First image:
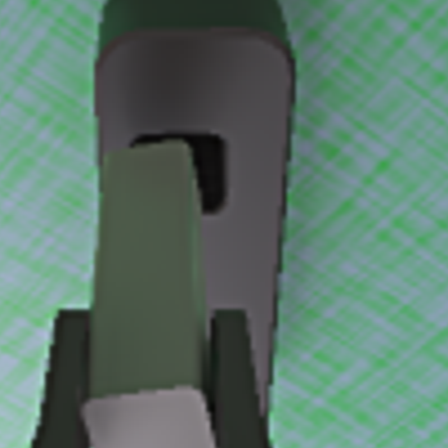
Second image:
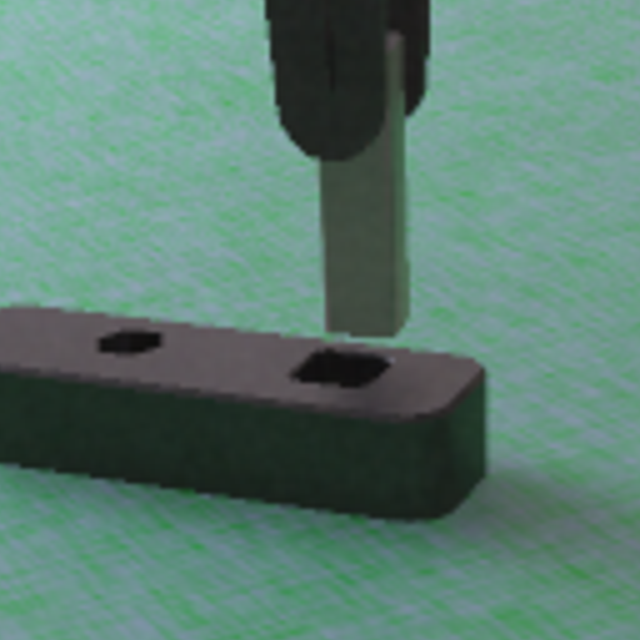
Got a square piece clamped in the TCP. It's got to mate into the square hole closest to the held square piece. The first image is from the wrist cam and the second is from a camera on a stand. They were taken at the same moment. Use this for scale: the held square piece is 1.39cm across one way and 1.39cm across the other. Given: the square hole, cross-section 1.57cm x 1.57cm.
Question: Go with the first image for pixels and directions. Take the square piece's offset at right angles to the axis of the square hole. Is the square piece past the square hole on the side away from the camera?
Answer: No
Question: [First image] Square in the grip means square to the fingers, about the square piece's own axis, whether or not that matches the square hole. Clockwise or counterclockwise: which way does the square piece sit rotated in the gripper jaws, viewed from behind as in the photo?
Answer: Counterclockwise
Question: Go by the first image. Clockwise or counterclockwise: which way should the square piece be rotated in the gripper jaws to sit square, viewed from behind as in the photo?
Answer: Clockwise
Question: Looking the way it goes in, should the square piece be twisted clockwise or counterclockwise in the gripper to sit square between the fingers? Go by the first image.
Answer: It should be twisted clockwise in the gripper.
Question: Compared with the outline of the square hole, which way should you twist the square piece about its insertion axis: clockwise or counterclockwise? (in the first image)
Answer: Twist it clockwise.
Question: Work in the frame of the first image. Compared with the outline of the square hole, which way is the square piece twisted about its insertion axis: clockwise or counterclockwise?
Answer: It's twisted counterclockwise.
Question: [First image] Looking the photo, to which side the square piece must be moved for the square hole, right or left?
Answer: Right
